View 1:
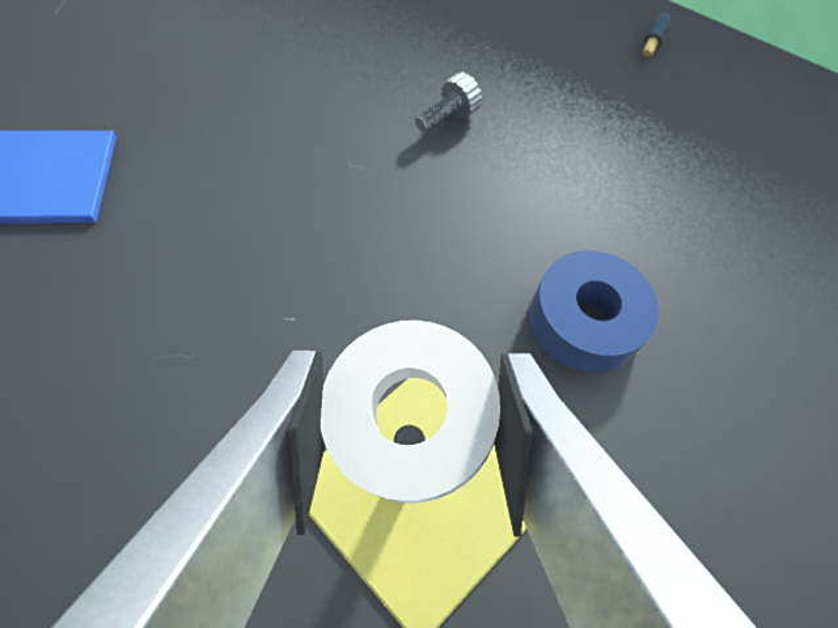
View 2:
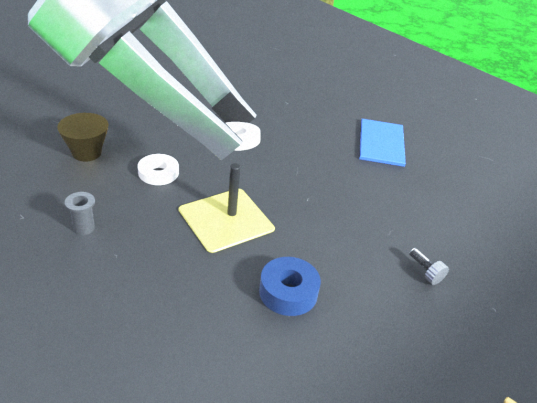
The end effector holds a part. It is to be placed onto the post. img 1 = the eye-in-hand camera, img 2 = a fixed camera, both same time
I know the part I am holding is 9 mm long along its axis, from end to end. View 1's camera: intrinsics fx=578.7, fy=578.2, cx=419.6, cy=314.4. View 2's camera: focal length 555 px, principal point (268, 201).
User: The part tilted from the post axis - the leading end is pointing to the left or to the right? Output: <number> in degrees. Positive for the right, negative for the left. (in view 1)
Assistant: 7.8
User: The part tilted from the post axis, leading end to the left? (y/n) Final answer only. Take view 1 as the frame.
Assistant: no
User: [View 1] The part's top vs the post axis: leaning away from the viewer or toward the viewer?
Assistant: toward
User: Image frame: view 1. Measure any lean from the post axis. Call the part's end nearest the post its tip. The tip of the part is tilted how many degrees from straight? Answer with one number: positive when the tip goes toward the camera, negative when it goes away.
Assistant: -7.8°
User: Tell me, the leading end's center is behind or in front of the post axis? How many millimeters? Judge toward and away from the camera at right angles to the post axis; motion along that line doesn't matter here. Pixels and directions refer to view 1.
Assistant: in front, 0.9 mm
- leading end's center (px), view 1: (412, 413)
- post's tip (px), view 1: (409, 439)
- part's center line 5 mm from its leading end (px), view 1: (410, 409)
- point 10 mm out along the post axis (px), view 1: (411, 428)
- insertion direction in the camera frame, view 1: [-0.07, 0.46, 0.89]
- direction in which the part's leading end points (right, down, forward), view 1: [0.09, 0.36, 0.93]
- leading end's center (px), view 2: (236, 140)
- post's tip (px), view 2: (235, 165)
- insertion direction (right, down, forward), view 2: [-0.10, 0.76, 0.64]
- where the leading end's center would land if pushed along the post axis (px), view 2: (234, 165)
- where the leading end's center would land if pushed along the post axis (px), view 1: (407, 442)
